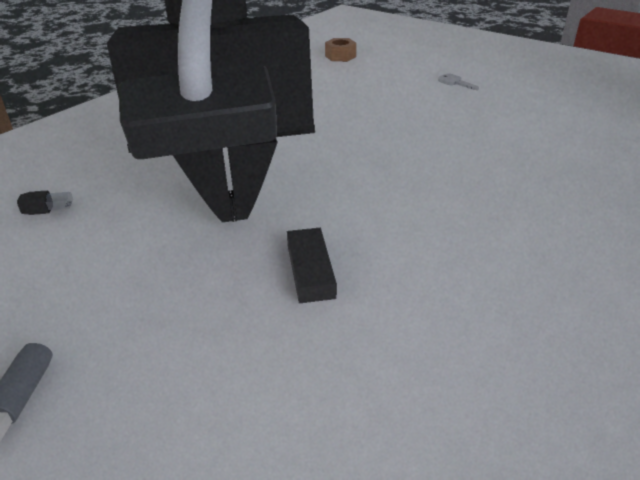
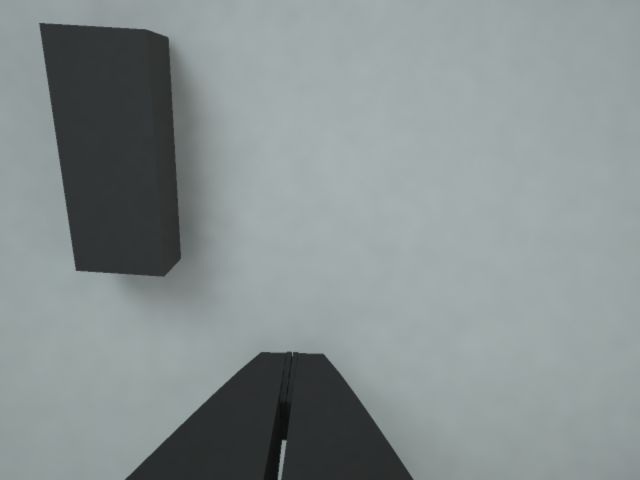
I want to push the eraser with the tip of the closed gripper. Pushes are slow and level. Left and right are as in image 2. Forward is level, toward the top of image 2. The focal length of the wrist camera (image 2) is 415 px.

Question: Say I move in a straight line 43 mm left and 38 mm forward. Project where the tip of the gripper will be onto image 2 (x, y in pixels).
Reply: [123, 240]

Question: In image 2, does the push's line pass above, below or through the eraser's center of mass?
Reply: Below it

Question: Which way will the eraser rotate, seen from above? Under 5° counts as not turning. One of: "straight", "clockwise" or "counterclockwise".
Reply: clockwise

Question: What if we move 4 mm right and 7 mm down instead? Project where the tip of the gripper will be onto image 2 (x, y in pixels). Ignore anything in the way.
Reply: [308, 355]
